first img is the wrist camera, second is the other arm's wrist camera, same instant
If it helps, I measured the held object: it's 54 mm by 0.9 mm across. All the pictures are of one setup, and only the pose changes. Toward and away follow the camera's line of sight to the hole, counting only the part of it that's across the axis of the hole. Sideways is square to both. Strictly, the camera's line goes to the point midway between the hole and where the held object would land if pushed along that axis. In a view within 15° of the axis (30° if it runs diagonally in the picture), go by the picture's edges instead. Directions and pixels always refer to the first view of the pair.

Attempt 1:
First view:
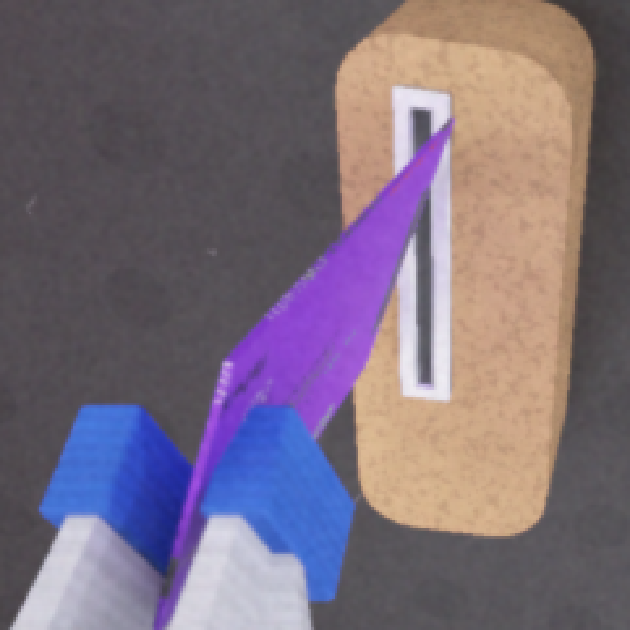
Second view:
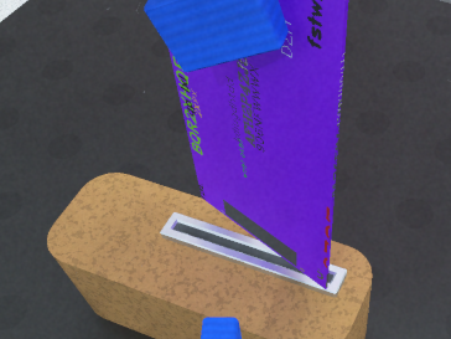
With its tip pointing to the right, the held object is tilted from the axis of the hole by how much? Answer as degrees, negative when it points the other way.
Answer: 3.0

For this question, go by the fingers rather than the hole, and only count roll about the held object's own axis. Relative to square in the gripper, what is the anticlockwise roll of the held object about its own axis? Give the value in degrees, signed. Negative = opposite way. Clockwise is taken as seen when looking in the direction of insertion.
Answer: -27.1

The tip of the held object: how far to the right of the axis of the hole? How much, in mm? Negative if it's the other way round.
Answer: -3.5

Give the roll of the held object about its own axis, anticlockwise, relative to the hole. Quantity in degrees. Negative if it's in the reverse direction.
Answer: -18.1

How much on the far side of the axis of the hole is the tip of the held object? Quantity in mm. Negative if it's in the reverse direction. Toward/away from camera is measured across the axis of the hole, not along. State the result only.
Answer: -1.9

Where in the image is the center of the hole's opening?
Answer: [422, 260]

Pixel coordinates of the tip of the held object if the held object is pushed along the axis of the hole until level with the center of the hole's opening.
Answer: [409, 242]

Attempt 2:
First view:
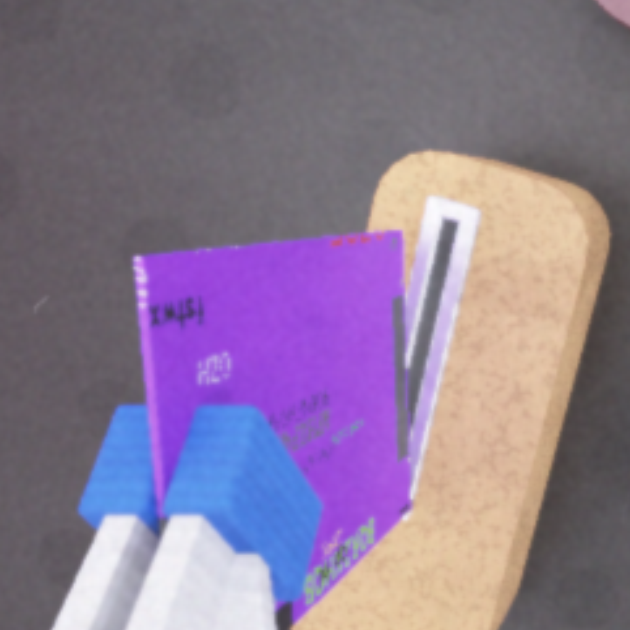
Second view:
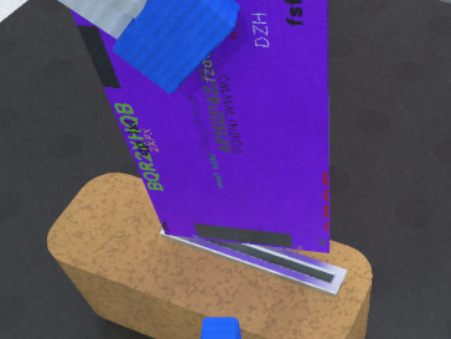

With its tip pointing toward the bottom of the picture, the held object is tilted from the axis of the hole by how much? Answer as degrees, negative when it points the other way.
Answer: 0.0

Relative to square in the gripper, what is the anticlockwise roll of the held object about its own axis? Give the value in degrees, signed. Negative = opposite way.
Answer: -2.5

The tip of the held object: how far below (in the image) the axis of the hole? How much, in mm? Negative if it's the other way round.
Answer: 0.5

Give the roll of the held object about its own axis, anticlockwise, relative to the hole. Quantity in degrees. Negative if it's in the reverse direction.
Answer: 14.0

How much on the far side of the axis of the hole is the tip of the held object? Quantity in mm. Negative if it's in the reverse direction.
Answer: 2.7

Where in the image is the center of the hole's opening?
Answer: [416, 364]

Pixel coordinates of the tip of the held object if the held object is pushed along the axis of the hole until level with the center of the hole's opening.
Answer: [406, 373]

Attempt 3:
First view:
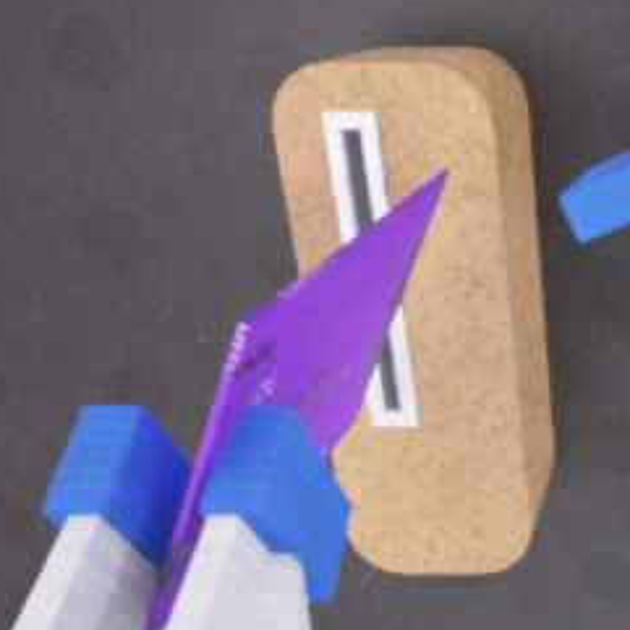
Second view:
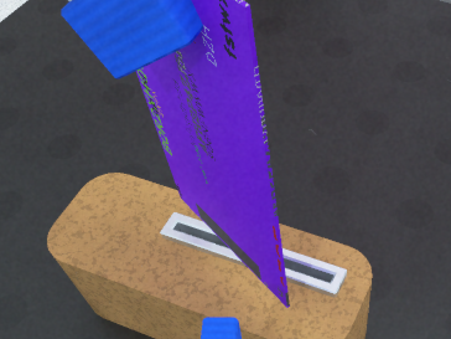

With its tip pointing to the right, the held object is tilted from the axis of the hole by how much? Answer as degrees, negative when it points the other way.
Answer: 0.0

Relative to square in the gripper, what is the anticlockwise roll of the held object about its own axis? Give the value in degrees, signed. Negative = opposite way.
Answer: -26.4

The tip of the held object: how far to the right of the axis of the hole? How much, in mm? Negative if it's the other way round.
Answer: 7.6

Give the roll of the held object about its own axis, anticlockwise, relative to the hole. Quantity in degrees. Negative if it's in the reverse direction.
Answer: -26.4

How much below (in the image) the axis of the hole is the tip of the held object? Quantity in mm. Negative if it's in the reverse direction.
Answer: 1.2

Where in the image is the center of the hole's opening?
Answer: [372, 280]

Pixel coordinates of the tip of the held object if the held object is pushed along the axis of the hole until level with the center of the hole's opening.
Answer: [412, 286]

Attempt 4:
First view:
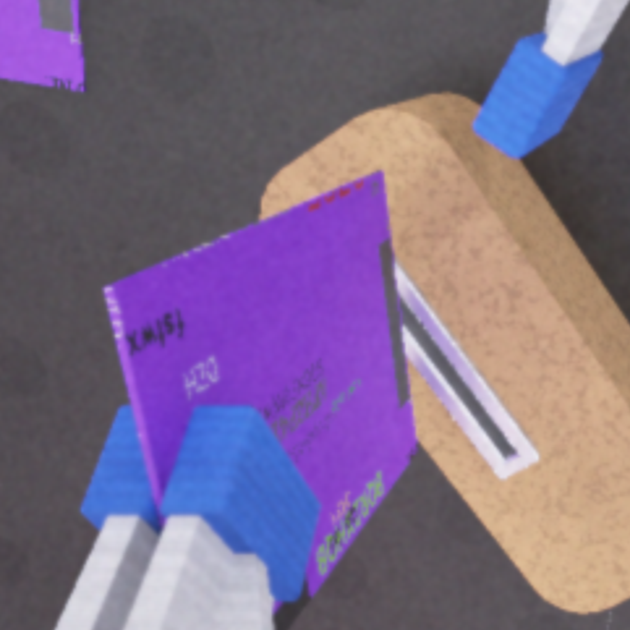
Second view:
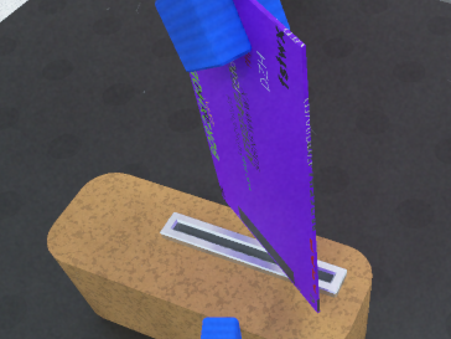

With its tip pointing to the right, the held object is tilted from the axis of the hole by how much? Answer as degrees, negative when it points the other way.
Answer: -0.9

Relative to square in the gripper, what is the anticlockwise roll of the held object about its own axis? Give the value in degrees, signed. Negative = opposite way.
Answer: 0.0

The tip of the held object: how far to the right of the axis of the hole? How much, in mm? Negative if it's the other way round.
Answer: -3.4

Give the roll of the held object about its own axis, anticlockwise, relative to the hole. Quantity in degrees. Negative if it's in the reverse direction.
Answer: -31.5

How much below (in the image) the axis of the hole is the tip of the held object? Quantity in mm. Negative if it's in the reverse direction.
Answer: -5.9

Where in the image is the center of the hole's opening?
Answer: [424, 343]

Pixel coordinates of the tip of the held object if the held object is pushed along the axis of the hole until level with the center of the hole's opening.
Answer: [403, 313]
